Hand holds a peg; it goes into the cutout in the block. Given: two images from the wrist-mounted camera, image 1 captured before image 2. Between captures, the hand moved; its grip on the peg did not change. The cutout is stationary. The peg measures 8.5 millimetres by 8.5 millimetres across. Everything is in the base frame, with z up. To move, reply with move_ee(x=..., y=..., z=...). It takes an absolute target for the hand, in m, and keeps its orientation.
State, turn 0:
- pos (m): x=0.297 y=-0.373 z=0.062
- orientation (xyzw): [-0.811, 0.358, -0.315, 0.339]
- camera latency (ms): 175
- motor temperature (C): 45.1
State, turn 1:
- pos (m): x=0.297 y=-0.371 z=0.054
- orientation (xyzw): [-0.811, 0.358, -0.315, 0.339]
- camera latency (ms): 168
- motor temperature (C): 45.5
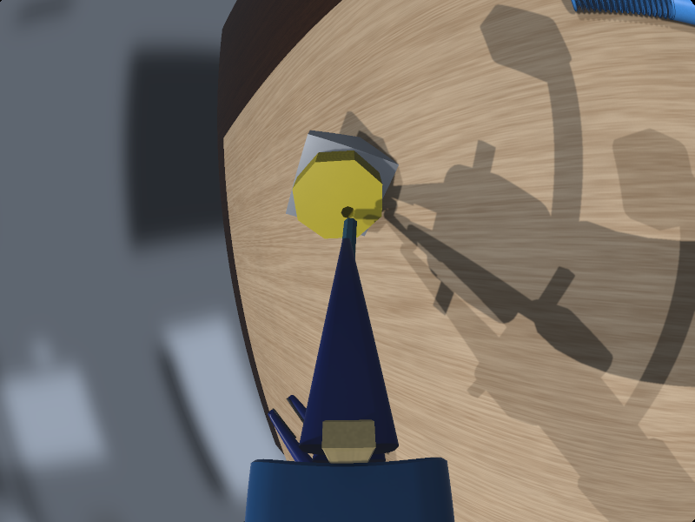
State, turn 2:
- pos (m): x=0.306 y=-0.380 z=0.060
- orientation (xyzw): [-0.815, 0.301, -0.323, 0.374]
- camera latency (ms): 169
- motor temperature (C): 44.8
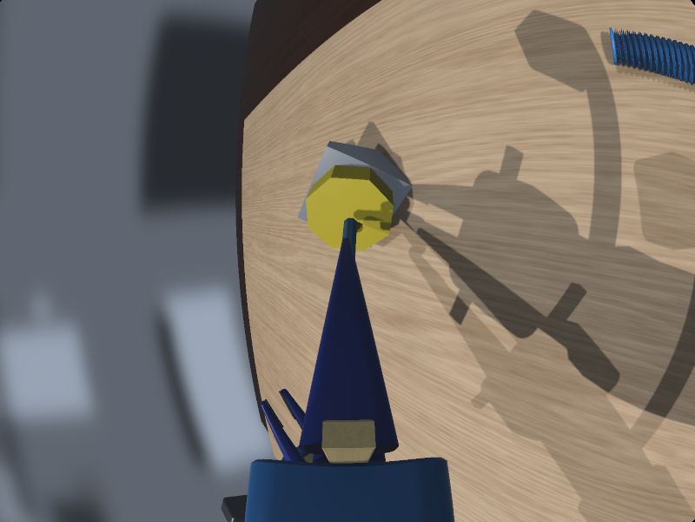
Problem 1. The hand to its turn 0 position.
move_ee(x=0.297, y=-0.373, z=0.062)
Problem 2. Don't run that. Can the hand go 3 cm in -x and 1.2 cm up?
move_ee(x=0.276, y=-0.380, z=0.072)
